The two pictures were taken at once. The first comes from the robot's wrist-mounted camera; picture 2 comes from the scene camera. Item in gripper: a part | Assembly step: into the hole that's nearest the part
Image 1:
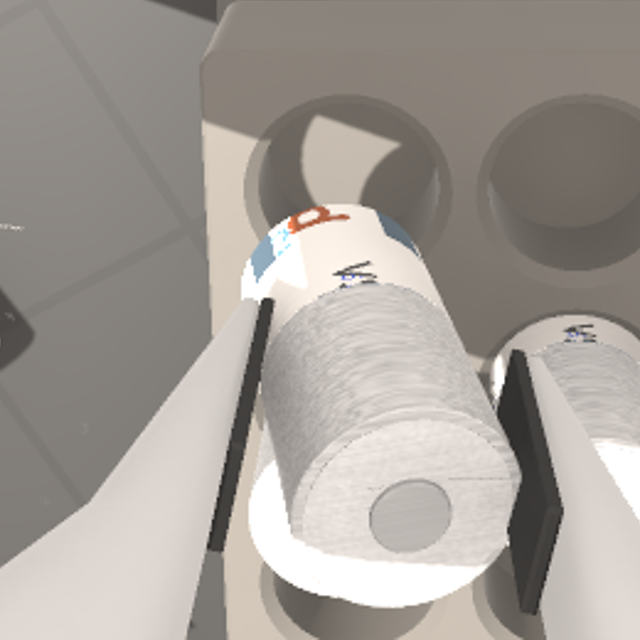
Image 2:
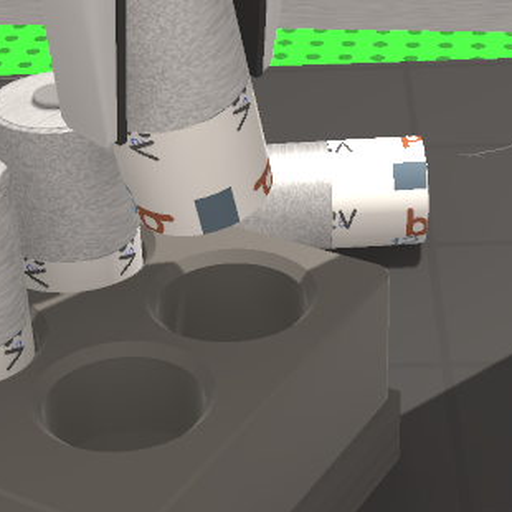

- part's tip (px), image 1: (332,286)
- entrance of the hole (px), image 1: (347,193)
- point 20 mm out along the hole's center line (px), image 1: (341,249)
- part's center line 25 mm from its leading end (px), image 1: (366,384)
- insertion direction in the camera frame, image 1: [0.03, -0.29, 0.96]
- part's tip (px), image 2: (201,190)
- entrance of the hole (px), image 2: (230,293)
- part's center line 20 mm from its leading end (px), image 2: (177,99)
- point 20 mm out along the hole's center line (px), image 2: (226,197)
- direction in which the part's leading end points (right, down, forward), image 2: [0.23, 0.69, 0.69]
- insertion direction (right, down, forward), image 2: [0.07, 0.81, 0.58]
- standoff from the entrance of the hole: 19.5 mm
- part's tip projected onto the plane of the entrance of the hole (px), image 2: (207,282)
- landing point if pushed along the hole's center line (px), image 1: (339,228)

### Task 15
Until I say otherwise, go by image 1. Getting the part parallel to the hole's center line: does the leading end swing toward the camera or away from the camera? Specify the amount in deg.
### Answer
1° away

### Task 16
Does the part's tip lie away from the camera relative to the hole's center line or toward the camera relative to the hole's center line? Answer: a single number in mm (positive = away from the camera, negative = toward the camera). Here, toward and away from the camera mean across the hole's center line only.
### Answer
6.0

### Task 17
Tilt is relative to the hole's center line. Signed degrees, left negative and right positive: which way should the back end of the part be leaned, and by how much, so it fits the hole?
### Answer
-13°

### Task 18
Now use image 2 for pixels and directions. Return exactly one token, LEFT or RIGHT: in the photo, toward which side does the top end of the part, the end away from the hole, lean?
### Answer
LEFT

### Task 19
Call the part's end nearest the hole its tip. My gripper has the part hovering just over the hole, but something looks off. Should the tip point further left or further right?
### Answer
Further left.

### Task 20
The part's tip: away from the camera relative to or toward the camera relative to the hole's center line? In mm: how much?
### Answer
4.4 mm away

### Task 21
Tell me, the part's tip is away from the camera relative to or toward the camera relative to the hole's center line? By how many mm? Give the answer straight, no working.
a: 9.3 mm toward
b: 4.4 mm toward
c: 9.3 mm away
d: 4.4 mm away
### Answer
d
